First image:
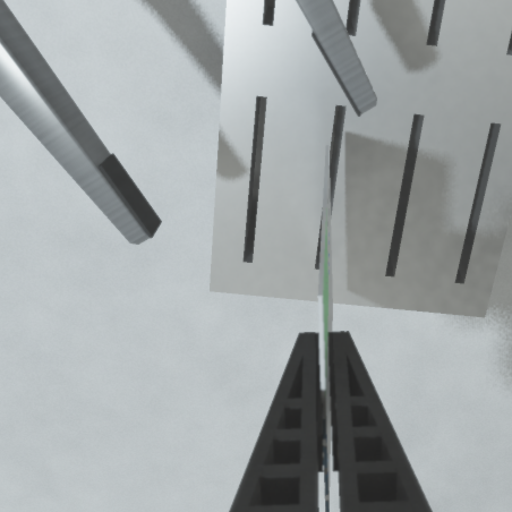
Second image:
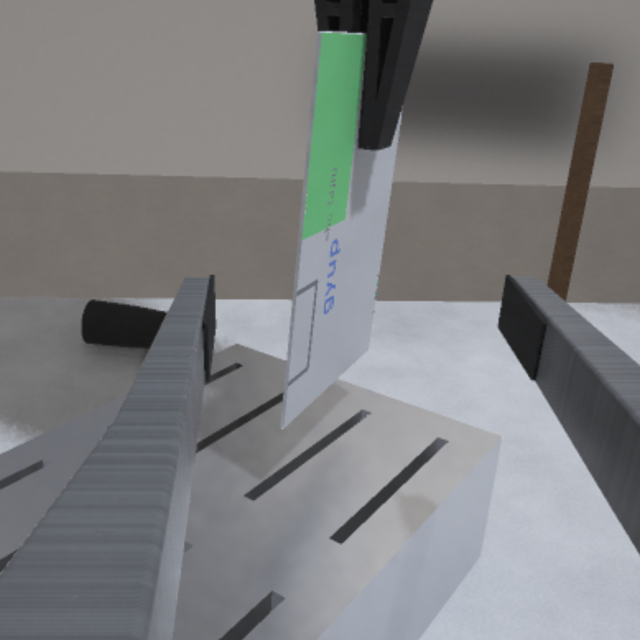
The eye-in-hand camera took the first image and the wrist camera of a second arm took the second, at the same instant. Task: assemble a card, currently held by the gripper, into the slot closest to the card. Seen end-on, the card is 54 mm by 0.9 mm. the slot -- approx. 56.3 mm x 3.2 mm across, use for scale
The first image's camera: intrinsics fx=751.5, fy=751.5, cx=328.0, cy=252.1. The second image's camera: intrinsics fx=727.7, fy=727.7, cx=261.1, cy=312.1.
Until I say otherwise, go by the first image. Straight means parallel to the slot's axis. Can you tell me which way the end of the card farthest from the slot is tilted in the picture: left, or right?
Left
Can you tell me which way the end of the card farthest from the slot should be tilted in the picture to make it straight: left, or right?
Right
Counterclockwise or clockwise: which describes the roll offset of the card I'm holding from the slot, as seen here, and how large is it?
Counterclockwise, 8°.
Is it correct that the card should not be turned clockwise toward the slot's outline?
No
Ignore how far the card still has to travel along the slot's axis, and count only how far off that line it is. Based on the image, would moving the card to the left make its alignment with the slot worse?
Yes
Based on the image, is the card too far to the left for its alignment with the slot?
Yes
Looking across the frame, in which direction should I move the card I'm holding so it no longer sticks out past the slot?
To the right.
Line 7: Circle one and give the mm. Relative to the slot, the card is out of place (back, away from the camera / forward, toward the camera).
Back, away from the camera, 5.6 mm
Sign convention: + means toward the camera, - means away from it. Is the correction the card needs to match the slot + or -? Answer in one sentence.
The correction is +.
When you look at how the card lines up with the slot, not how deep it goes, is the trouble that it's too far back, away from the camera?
Yes
